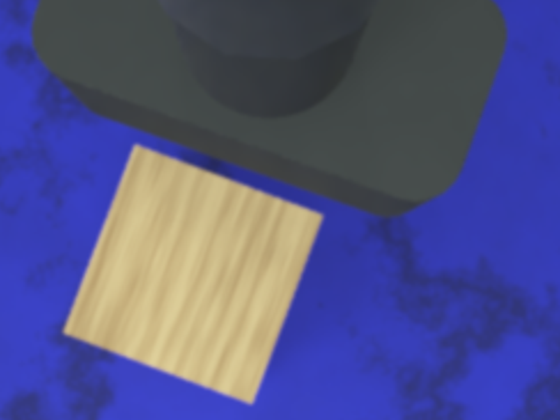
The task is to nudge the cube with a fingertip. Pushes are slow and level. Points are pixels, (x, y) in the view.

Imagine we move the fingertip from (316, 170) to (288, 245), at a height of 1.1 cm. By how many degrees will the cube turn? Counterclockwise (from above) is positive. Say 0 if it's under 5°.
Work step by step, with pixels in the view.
In the view, it goes mostly down.
The center of mass is at (200, 275). Projected to the push's height, it's at (204, 276).
The push's line passes right of the center of mass.
Pushing down, right of the center of mass, turns it clockwise.
Answer: -18
